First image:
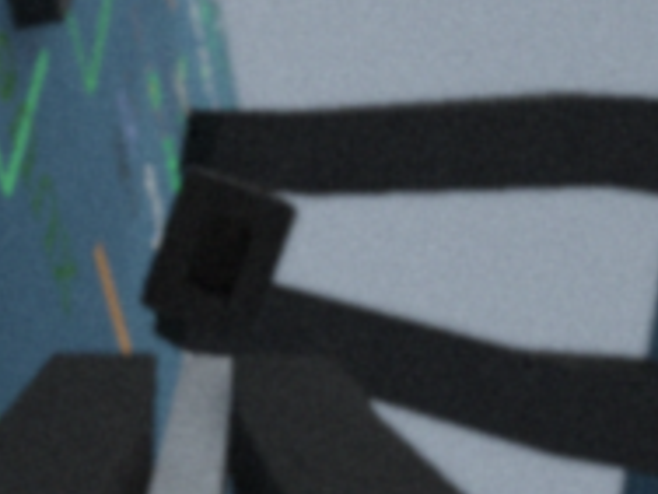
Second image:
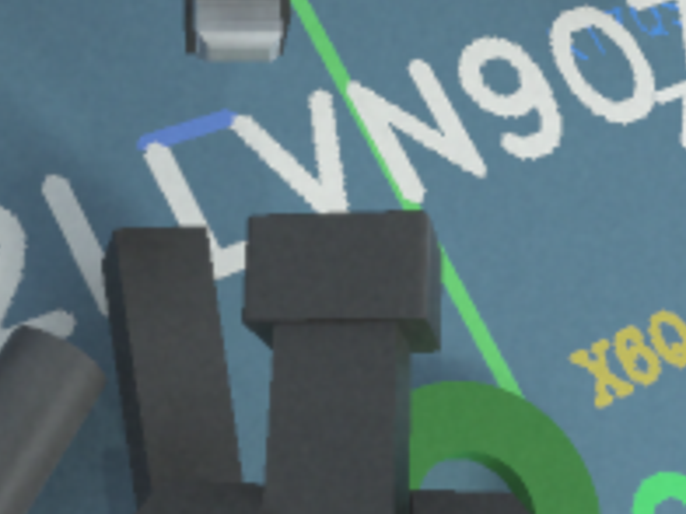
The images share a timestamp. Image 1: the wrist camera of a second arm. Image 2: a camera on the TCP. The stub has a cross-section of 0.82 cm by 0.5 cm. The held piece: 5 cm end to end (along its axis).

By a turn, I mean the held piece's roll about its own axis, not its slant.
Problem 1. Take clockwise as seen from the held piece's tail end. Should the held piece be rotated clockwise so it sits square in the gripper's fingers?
Yes
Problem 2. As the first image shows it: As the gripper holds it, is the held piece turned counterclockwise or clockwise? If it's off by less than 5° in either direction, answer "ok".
Clockwise
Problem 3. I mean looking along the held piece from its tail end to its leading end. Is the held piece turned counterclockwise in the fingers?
Yes
